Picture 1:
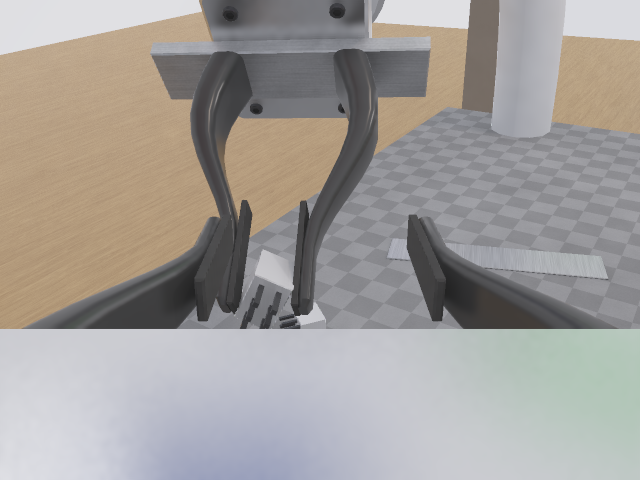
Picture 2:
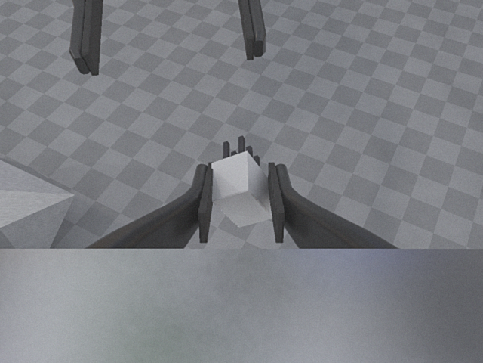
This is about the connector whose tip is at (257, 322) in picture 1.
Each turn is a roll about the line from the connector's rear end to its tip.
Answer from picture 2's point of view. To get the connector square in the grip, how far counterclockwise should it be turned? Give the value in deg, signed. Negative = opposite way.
-27
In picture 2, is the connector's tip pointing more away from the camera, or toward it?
away
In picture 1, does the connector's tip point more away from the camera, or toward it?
toward
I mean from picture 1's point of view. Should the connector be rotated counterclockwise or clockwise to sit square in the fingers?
counterclockwise
